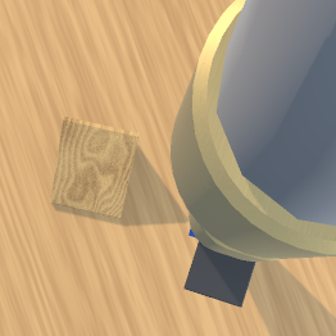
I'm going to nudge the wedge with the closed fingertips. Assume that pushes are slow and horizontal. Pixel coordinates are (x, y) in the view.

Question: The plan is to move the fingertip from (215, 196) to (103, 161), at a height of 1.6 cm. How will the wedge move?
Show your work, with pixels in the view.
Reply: In the view, it goes mostly left.
The center of mass is at (95, 160).
The push's line passes through the center of mass.
Pushing left, through the center of mass, slides it with almost no turn.
Answer: It slides along with almost no turn.
